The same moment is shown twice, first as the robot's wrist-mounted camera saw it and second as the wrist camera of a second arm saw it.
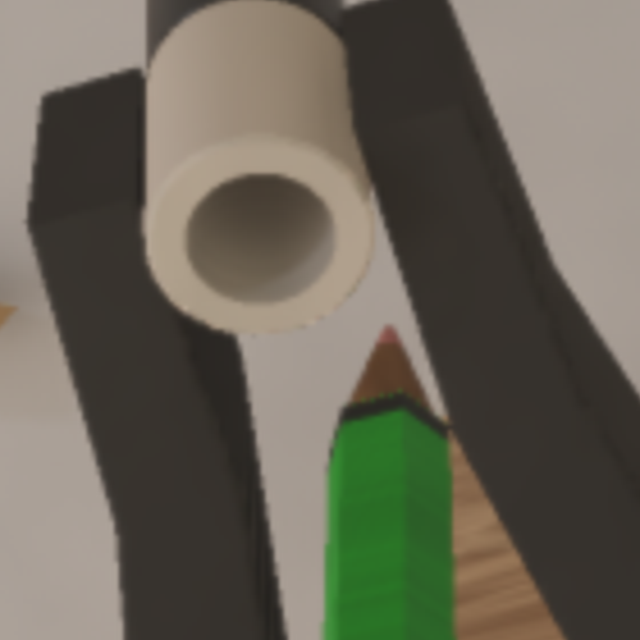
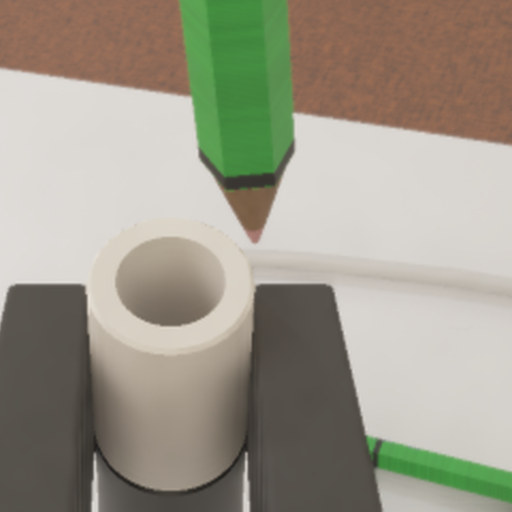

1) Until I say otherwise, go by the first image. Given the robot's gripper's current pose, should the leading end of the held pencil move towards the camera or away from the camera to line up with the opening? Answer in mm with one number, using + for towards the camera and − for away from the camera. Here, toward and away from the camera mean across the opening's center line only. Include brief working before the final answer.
The first image: leading end at (389, 330), opening at (260, 239)
The second image: leading end at (254, 239), opening at (170, 280)
Let g be the gap along the axis, d the offset away from the first image's camera, and s the offset to the right in the first image
s ≈ 8.1 mm
In the first image it looks 6.6 mm out along the axis: 0.51 g + 0.86 d - 0.03 s = 6.6
In the second image it looks 3.4 mm out along the axis: 0.63 g - 0.76 d - 0.16 s = 3.4
Solving: g = 9.9 mm, d = 2.1 mm
=> +2.1
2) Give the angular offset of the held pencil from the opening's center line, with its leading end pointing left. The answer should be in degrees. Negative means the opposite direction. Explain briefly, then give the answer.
Leading end at (389, 330)
20 mm back along its center line: (388, 528)
If it were straight, that would be at (412, 505)
The difference has a component of 25.7 px left
At about 16.38 px/mm, that's 25.7 / 16.38 = 1.6 mm
Its tail end leans asin(1.6 / 20) = 5° that way, so its leading end points right
=> -5
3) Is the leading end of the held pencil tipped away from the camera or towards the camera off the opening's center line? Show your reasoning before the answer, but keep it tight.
Leading end at (389, 330)
20 mm back along its center line: (388, 528)
If it were straight, that would be at (412, 505)
The difference has a component of 22.1 px away from the camera
At about 13.47 px/mm, that's 22.1 / 13.47 = 1.6 mm
Its tail end leans asin(1.6 / 20) = 5° that way, so its leading end points towards the camera
=> towards
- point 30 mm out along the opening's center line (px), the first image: (276, 490)
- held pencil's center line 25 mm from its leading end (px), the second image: (237, 42)
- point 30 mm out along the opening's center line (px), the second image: (170, 44)
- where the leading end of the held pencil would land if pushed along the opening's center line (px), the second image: (251, 312)
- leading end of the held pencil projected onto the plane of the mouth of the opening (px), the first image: (378, 253)
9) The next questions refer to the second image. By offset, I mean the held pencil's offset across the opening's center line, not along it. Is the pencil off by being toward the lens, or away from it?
Toward the lens, 3.3 mm.
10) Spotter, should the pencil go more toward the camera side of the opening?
No
